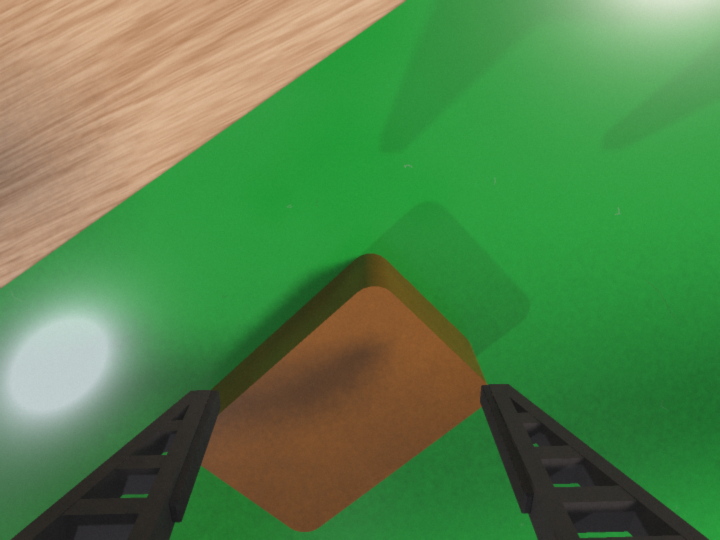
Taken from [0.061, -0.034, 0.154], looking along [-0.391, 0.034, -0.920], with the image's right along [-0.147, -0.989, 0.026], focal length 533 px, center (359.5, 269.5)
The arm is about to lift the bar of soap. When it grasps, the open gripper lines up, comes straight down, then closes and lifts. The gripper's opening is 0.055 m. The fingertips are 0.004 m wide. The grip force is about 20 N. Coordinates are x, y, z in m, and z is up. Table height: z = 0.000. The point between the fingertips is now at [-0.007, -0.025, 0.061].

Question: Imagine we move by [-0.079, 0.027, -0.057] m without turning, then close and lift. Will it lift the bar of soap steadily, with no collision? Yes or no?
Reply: No

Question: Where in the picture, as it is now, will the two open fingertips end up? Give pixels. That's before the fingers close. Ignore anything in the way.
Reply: [234, 487] and [383, 484]

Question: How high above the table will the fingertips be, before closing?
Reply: 0.003 m

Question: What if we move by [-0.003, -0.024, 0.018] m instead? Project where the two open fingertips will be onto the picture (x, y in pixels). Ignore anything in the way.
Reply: [335, 455] and [637, 448]

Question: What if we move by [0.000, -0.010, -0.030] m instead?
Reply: [280, 322] and [489, 318]

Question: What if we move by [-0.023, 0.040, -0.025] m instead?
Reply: [117, 431] and [319, 426]

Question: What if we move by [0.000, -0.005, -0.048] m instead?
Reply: [271, 294] and [457, 291]

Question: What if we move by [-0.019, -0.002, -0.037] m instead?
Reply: [272, 371] and [462, 367]

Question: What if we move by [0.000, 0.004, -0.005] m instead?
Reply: [208, 385] and [458, 380]
